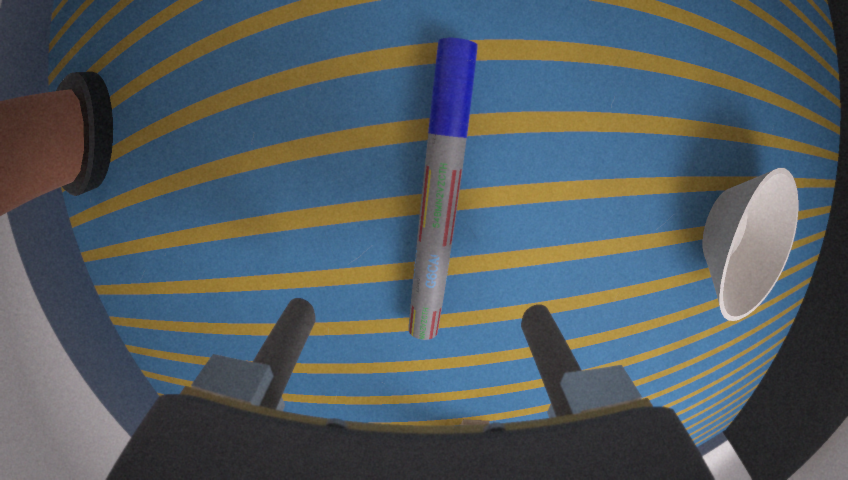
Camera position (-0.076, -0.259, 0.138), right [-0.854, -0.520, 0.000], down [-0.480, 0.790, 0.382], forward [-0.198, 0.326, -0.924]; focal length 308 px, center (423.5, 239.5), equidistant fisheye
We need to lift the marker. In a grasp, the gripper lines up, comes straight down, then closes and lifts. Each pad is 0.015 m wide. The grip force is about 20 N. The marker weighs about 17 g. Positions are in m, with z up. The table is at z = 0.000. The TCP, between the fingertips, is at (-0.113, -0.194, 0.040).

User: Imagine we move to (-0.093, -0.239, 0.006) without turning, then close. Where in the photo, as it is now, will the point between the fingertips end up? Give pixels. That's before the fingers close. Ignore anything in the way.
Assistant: (434, 179)

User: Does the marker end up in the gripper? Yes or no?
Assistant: Yes

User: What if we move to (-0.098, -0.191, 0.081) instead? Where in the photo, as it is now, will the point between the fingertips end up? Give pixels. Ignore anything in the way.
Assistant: (366, 388)

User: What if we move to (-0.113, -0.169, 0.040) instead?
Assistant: (389, 357)

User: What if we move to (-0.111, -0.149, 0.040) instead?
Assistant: (366, 380)

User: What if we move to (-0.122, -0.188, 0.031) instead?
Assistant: (429, 324)

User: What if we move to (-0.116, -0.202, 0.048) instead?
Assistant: (437, 321)

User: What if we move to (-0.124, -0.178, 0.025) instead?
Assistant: (422, 334)
